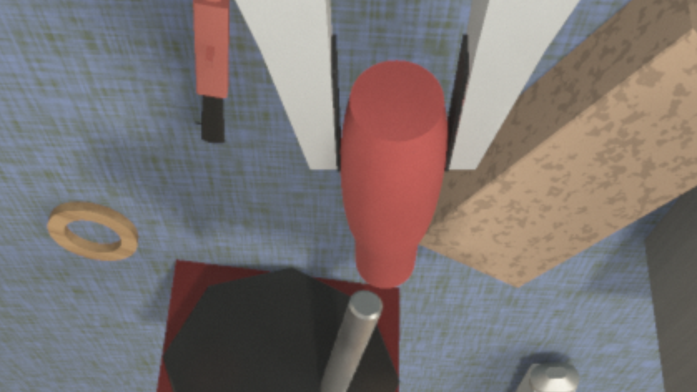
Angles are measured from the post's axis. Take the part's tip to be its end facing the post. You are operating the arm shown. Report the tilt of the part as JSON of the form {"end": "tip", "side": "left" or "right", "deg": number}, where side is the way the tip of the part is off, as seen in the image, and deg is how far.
{"end": "tip", "side": "right", "deg": 8}
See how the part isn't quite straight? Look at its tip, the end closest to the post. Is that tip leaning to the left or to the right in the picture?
Right
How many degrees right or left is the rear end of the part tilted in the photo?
8° left.
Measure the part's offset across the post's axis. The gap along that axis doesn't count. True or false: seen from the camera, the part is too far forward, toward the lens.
True
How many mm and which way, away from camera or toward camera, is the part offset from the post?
2.1 mm toward the camera.
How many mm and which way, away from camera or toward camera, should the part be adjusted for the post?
2.1 mm away from the camera.
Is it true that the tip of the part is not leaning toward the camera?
Yes
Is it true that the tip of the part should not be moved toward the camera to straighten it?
No
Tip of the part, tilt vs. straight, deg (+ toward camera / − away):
-10°
